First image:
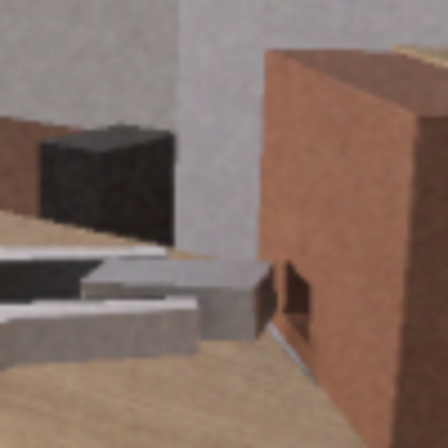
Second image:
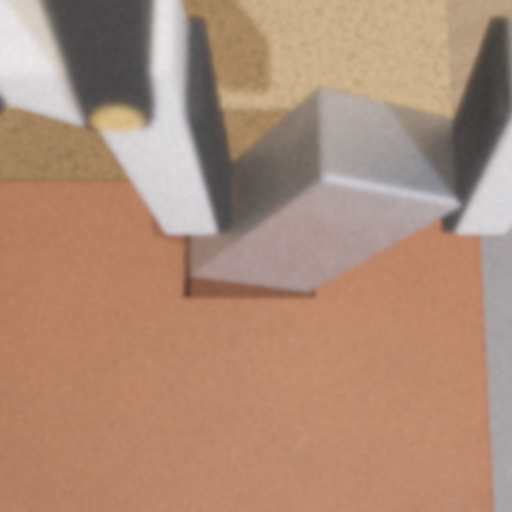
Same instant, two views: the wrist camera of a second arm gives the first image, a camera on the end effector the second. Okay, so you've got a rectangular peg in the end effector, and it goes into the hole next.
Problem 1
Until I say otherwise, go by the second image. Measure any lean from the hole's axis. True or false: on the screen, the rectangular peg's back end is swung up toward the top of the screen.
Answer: True
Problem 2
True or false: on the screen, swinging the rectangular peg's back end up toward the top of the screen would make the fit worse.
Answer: True
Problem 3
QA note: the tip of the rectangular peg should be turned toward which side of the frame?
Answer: Right
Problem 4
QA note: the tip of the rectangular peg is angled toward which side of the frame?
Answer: Left
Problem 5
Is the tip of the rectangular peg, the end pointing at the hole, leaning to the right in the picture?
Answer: No
